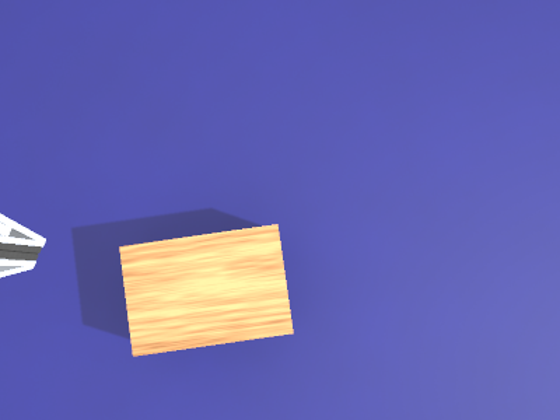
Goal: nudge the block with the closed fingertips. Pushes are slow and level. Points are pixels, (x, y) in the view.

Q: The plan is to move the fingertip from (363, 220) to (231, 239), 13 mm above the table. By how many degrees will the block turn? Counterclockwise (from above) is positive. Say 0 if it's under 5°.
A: 25
